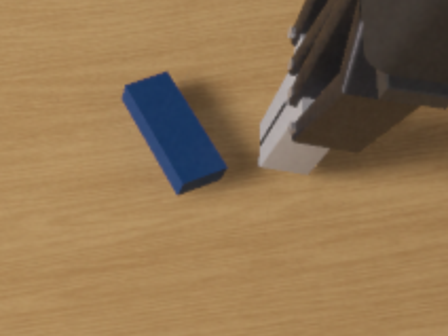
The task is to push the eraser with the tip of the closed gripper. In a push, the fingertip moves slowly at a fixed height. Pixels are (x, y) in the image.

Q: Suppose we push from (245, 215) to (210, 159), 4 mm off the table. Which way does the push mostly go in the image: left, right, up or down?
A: up

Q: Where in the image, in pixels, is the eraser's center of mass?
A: (172, 131)

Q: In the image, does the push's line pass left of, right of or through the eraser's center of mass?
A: Right of it

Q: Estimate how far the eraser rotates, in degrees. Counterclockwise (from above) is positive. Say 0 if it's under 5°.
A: 14
